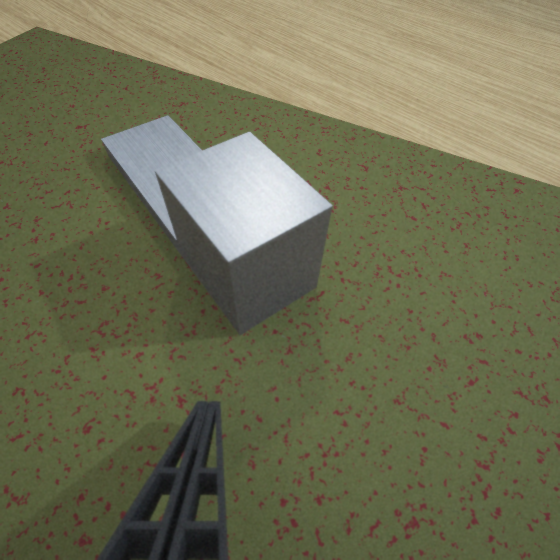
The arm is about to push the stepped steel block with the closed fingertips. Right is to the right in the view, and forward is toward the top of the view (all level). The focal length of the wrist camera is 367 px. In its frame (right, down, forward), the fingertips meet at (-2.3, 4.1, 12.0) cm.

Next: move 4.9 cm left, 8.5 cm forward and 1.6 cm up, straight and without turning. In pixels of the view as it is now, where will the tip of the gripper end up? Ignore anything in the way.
(109, 188)

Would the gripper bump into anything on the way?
No
